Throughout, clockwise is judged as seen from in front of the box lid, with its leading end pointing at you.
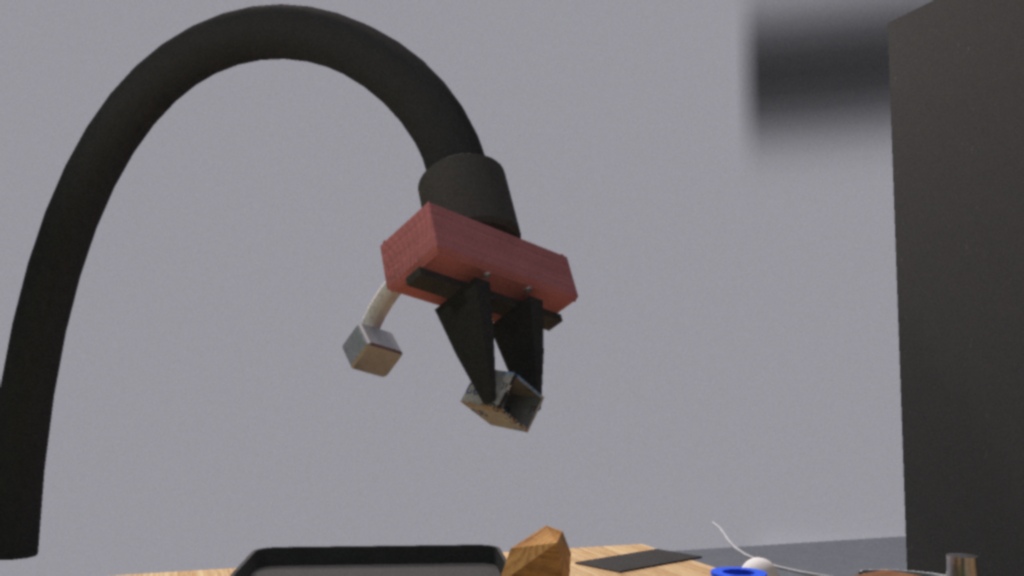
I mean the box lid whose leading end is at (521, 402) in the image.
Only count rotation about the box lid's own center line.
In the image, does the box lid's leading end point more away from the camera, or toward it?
toward
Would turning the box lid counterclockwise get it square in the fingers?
yes
